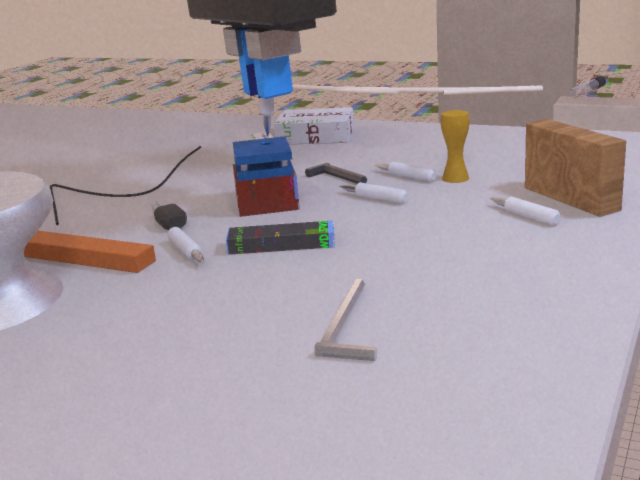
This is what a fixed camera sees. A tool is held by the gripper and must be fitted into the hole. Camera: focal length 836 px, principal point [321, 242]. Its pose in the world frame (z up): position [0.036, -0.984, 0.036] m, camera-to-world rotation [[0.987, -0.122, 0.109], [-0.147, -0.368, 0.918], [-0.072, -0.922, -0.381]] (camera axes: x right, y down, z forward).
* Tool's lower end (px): [267, 136]
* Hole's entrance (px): [266, 143]
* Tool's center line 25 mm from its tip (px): [266, 102]
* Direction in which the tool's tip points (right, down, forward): [0.00, 0.91, 0.42]
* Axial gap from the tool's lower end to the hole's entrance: 3.7 mm
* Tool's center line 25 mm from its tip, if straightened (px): [264, 101]
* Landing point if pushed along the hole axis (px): [268, 141]
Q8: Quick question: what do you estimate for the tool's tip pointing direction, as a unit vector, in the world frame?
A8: [-0.06, 0.05, -1.00]
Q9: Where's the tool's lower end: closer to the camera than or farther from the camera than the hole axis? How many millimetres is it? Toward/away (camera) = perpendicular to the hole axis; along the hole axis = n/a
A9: Can't tell exactly from this view: somewhere between 5.0 mm closer and 7.0 mm farther. I'd look again from closer, or from another side.
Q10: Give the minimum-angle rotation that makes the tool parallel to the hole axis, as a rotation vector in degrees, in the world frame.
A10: [-3, -4, 0]
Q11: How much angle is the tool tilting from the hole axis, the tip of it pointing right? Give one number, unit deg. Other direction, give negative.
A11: -4
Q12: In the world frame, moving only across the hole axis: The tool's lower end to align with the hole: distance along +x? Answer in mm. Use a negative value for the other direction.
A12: -1.7
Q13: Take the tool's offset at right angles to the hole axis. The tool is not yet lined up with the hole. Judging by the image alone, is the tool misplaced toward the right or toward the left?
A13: Toward the right
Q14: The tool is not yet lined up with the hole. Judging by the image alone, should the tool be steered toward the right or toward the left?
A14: Toward the left
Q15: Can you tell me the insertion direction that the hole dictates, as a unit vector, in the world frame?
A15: [0.00, 0.00, -1.00]
